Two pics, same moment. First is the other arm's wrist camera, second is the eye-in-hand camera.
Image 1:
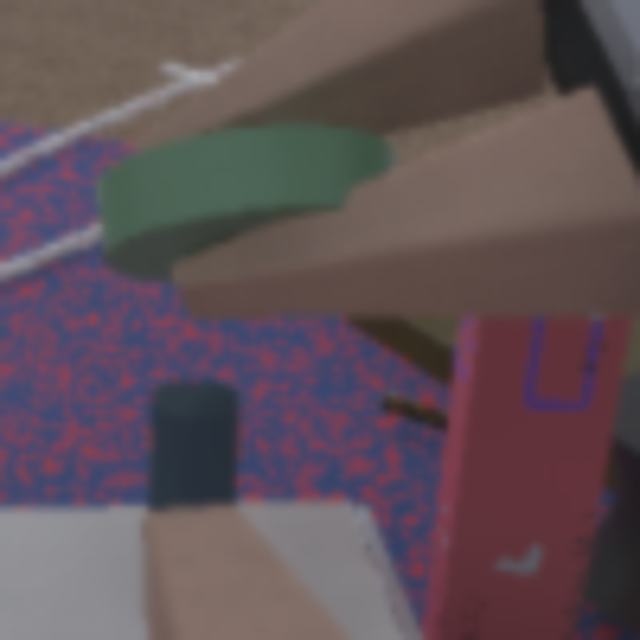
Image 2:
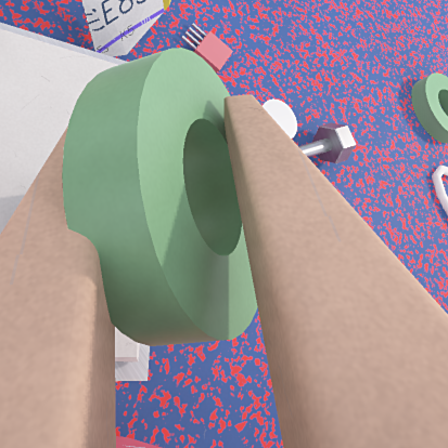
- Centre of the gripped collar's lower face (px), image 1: (253, 249)
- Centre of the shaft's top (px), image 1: (195, 398)
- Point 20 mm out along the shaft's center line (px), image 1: (200, 274)
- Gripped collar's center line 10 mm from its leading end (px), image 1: (246, 182)
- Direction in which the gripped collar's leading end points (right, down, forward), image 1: [0.09, 0.99, -0.04]
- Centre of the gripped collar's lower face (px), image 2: (153, 197)
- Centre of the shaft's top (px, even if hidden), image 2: (89, 181)
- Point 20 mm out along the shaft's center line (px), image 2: (126, 148)
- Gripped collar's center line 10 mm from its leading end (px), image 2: (208, 186)
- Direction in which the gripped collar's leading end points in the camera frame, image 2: [-0.91, 0.23, 0.34]
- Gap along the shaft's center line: 22 mm
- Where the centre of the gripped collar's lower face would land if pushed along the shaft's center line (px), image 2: (107, 226)
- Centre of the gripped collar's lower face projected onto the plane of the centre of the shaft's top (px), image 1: (245, 384)
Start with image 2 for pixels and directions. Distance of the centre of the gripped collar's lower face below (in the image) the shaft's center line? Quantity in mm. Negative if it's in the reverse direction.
8
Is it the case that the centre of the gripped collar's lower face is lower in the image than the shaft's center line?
Yes
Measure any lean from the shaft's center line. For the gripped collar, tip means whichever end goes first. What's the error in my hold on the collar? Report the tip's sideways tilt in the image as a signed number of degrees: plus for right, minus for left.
-34°
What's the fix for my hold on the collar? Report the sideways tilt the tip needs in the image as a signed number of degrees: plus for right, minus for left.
34°
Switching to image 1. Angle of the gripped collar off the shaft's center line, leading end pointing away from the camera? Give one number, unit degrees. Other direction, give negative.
-34
